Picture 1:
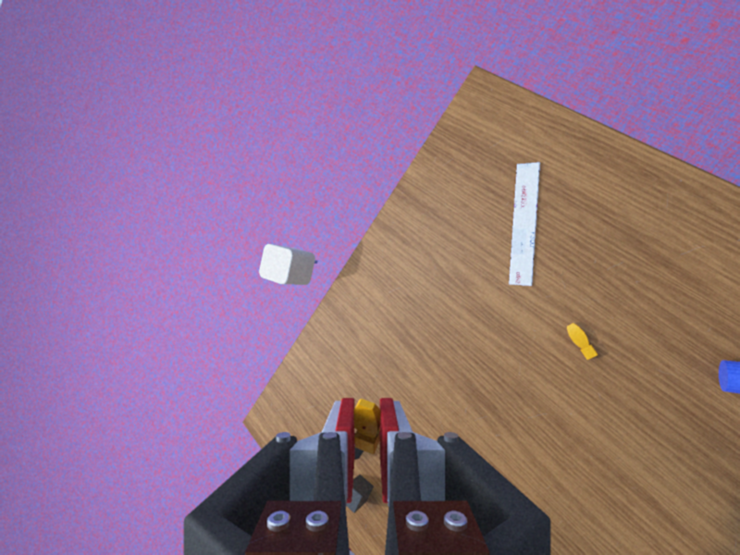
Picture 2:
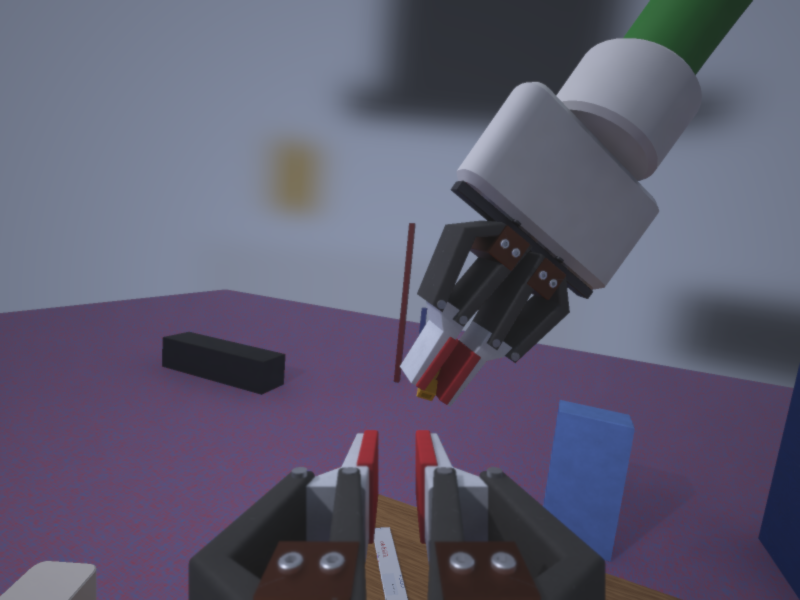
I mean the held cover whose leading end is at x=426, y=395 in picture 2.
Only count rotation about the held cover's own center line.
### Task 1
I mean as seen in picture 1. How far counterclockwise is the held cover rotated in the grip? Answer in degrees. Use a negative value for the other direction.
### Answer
-23
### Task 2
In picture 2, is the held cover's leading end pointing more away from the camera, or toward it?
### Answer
Toward
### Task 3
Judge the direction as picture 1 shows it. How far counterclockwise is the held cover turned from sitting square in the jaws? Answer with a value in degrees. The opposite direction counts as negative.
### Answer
-23
